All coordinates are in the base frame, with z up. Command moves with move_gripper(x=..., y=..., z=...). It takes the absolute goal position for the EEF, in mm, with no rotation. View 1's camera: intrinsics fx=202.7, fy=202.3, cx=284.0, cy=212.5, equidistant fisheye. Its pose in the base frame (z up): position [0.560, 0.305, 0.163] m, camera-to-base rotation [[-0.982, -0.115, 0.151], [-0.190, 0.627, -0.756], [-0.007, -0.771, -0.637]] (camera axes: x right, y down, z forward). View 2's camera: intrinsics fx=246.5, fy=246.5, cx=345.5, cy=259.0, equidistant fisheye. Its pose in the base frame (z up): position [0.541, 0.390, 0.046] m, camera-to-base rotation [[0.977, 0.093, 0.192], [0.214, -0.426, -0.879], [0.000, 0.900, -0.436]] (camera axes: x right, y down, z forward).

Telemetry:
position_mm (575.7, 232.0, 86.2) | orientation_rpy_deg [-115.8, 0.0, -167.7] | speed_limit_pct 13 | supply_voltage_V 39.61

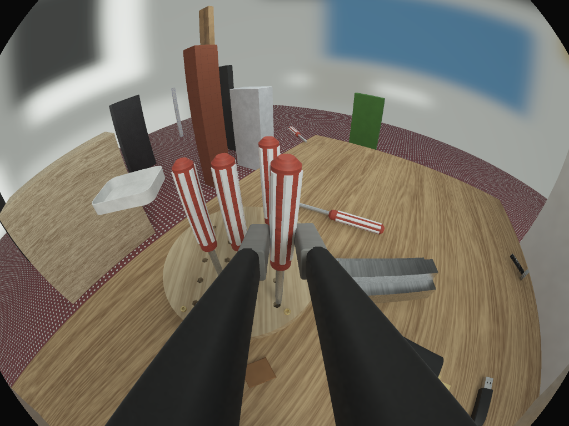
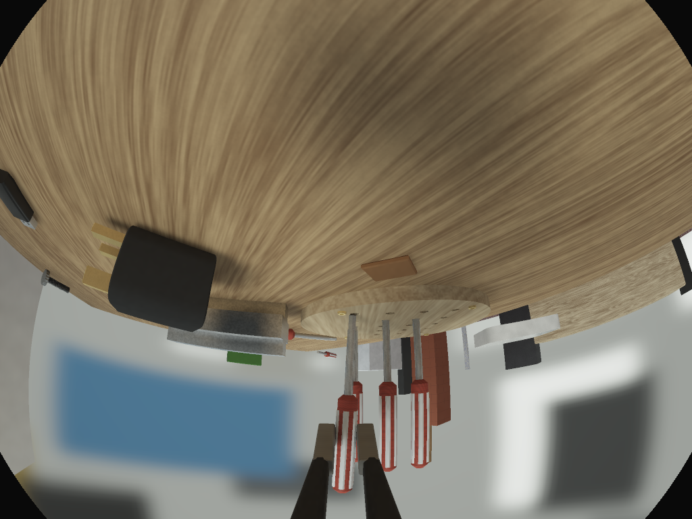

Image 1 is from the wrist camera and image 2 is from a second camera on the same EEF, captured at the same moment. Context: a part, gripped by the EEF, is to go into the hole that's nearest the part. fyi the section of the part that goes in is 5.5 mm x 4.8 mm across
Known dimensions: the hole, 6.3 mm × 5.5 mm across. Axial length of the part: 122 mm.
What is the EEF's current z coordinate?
86.2
